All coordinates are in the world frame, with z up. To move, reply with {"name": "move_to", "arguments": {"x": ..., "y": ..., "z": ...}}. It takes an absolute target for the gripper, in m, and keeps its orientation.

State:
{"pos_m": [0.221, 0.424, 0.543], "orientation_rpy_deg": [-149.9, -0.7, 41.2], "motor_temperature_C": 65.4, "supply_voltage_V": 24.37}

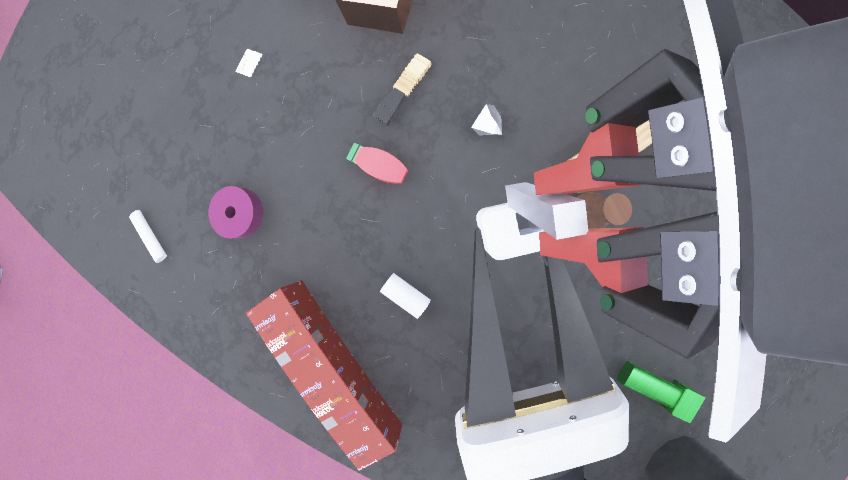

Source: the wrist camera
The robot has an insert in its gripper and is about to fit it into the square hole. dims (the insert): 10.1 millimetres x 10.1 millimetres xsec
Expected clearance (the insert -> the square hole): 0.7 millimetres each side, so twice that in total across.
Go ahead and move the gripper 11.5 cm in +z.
{"name": "move_to", "arguments": {"x": 0.221, "y": 0.424, "z": 0.658}}
